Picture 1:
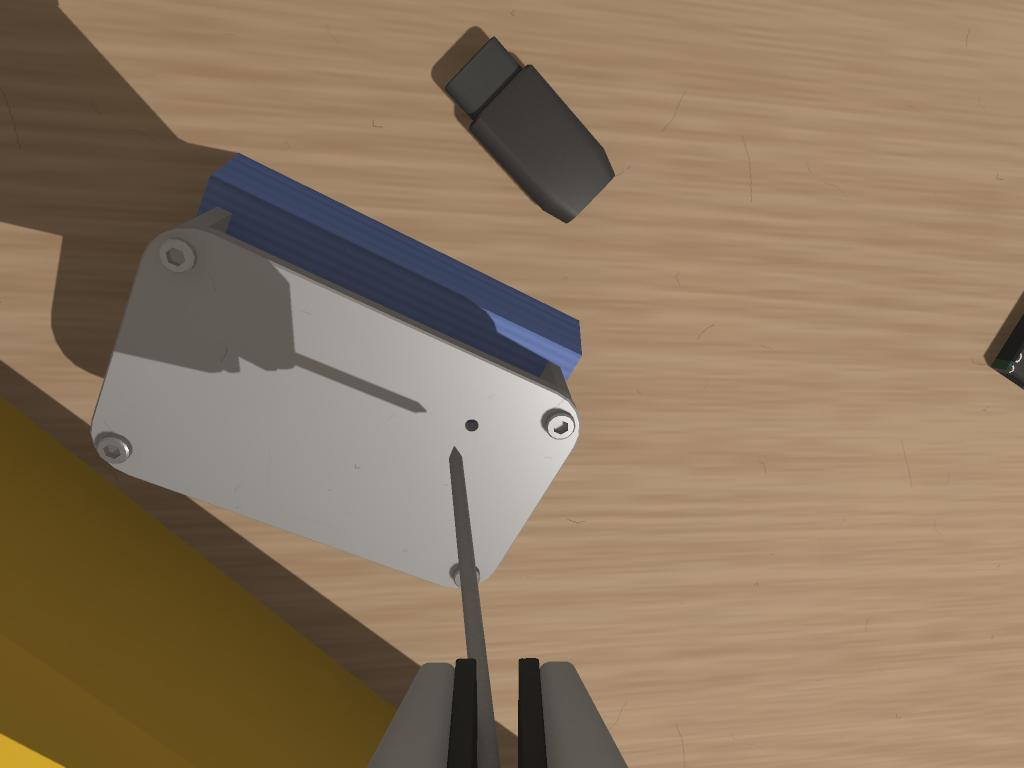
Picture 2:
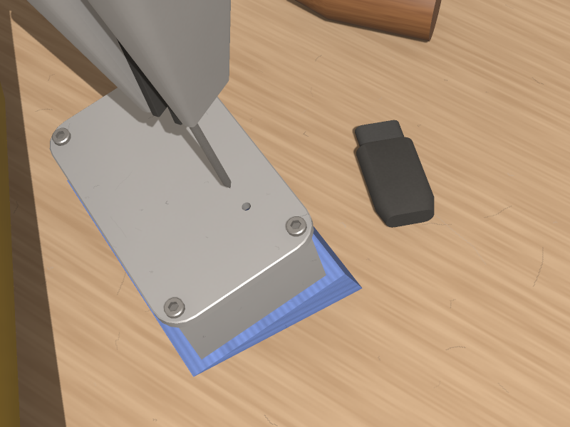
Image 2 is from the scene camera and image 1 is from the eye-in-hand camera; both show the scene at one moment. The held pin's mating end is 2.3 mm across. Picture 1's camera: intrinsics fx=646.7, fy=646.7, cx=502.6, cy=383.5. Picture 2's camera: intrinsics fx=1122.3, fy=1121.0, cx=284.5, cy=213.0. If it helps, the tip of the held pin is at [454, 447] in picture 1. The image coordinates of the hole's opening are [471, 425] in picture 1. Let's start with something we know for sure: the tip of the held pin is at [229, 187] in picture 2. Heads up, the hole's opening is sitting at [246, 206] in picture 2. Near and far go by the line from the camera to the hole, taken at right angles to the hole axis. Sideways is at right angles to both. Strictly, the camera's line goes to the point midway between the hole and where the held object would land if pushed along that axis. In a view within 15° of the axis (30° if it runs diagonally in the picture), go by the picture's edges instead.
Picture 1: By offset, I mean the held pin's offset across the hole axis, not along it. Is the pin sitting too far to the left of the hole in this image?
Yes
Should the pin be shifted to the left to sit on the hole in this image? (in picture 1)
No
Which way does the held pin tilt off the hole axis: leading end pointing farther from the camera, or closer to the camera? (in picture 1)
closer
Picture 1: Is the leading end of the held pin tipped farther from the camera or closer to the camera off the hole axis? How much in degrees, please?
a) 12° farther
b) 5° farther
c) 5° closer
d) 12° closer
c
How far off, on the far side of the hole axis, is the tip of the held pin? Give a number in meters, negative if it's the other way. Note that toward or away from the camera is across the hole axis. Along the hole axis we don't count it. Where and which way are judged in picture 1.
0.000
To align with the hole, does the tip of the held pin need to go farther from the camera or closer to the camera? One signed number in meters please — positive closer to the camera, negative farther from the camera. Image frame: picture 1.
0.000
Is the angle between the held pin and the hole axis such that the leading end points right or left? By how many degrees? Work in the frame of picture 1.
left, 4°
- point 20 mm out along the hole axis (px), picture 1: [474, 483]
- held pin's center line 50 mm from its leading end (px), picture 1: [482, 704]
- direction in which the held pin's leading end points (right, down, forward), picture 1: [-0.13, -0.50, 0.86]
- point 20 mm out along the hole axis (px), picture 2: [229, 170]
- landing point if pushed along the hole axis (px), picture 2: [236, 202]
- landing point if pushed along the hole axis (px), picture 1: [454, 425]
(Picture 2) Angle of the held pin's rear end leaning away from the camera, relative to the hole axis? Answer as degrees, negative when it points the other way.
-6
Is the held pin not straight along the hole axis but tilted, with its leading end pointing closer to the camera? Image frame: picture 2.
no
